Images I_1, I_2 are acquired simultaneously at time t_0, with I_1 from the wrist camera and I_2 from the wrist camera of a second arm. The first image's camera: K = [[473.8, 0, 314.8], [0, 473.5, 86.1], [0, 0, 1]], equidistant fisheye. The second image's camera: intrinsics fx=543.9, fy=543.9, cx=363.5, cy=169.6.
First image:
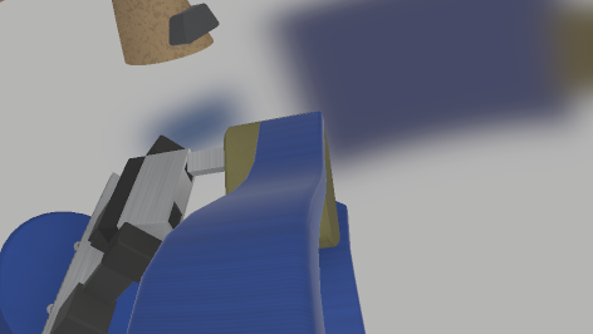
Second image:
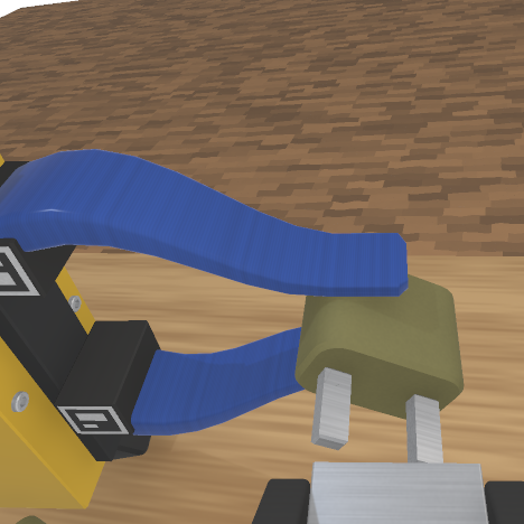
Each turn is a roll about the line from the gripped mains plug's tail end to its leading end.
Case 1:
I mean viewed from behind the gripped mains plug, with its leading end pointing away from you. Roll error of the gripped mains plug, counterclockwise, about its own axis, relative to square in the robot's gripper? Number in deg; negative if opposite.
29
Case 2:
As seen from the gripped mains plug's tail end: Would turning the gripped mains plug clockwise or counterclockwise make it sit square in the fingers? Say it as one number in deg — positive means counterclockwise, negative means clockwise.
-29
